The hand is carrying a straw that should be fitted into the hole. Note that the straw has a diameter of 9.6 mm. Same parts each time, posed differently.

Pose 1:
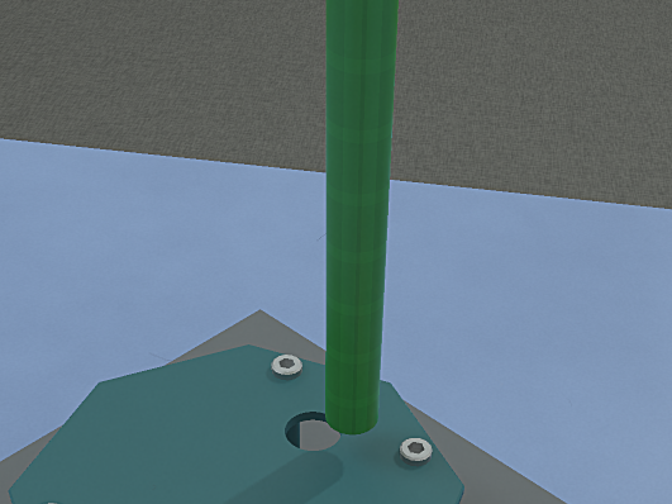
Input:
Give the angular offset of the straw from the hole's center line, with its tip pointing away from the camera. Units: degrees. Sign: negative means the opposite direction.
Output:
0
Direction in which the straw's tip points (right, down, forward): [-0.07, 0.70, 0.71]

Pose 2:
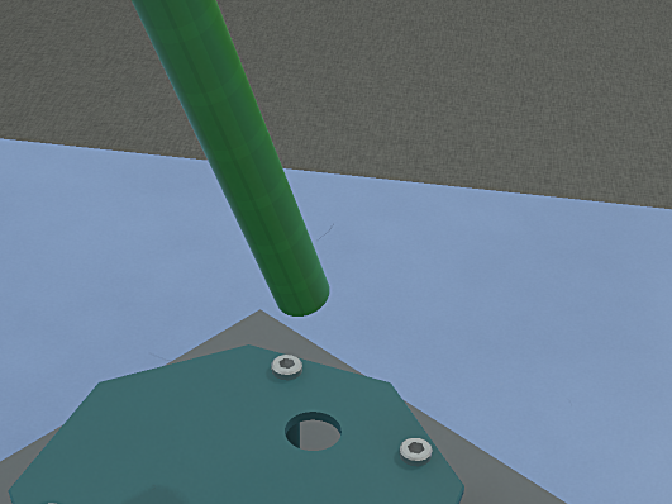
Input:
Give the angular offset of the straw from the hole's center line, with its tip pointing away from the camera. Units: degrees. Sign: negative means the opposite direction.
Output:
15
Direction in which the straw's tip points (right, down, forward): [0.17, 0.47, 0.87]

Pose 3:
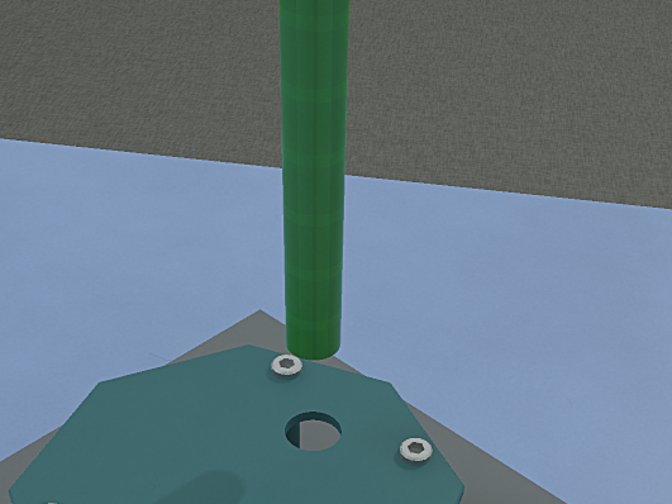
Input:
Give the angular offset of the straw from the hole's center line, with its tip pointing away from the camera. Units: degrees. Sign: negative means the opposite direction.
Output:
0
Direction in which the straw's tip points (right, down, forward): [-0.07, 0.70, 0.71]

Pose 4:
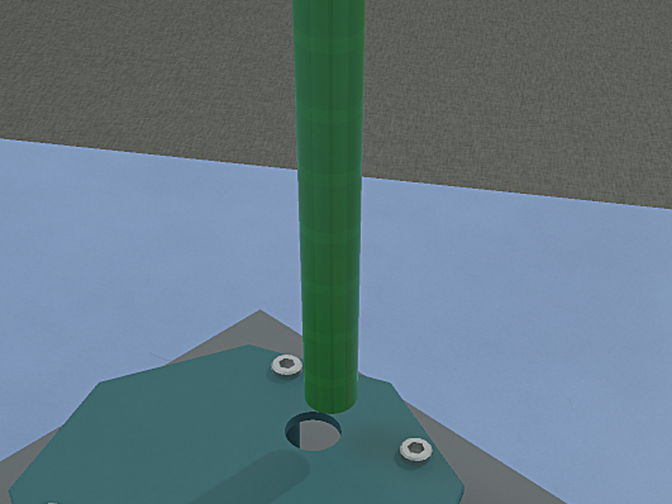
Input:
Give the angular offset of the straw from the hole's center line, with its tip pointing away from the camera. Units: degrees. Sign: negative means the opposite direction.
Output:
3
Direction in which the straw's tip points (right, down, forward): [-0.06, 0.67, 0.74]

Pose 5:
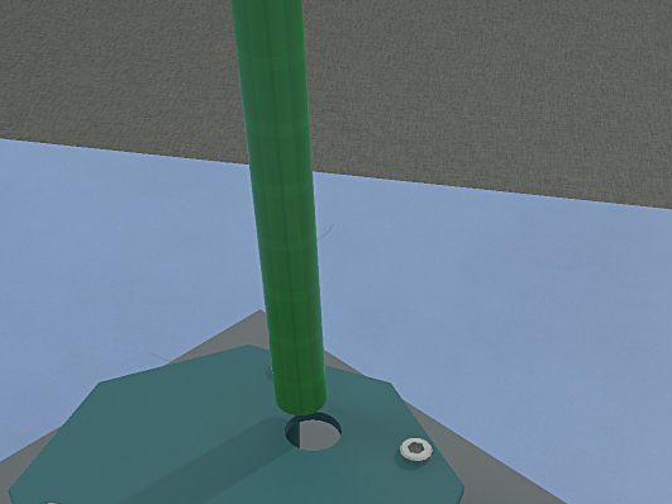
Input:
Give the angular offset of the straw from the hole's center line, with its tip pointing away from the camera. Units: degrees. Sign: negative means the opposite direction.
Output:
2
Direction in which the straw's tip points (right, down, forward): [-0.02, 0.67, 0.74]

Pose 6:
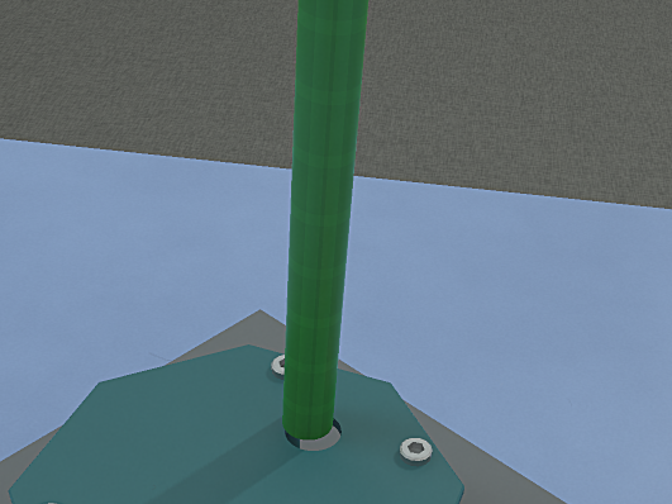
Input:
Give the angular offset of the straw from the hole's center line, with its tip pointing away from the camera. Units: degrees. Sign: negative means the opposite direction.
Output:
1
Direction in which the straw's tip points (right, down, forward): [-0.12, 0.69, 0.71]

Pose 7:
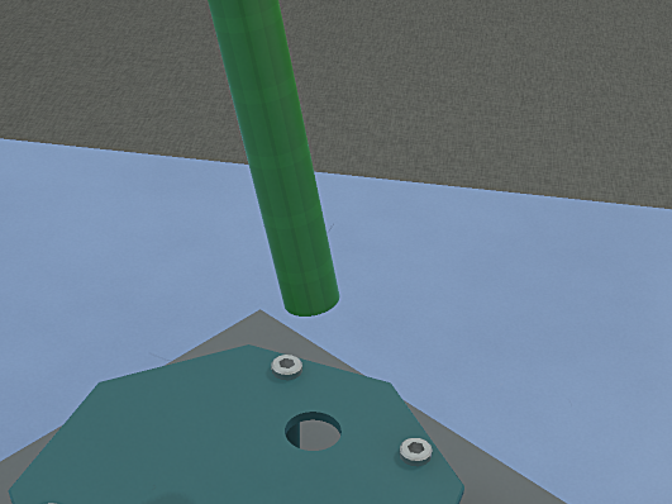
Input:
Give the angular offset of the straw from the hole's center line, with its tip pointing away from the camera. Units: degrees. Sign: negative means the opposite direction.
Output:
-4
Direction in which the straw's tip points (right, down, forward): [0.12, 0.74, 0.67]
